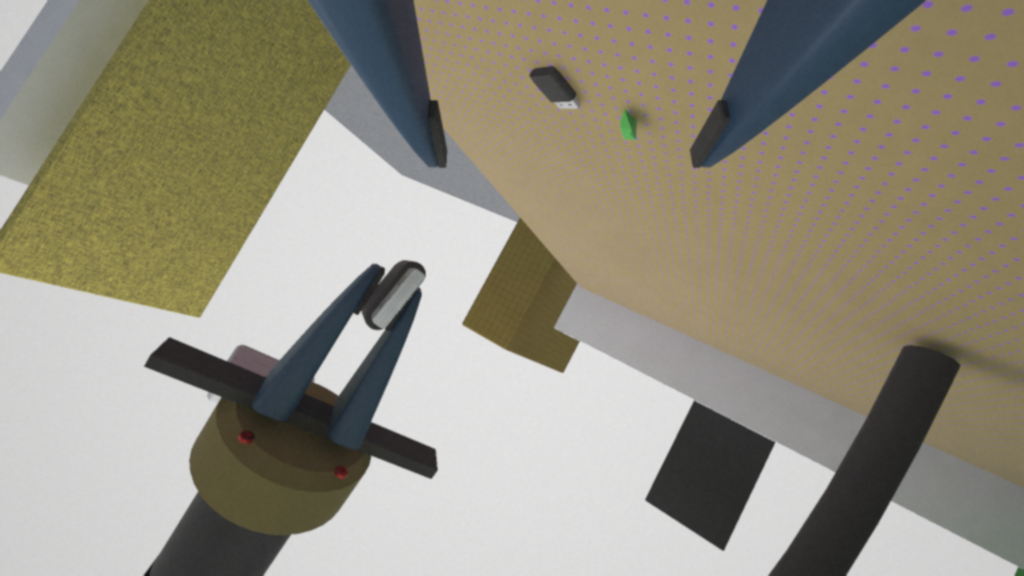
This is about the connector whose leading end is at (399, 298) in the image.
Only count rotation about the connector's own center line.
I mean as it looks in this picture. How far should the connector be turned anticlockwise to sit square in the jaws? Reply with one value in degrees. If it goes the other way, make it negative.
+9
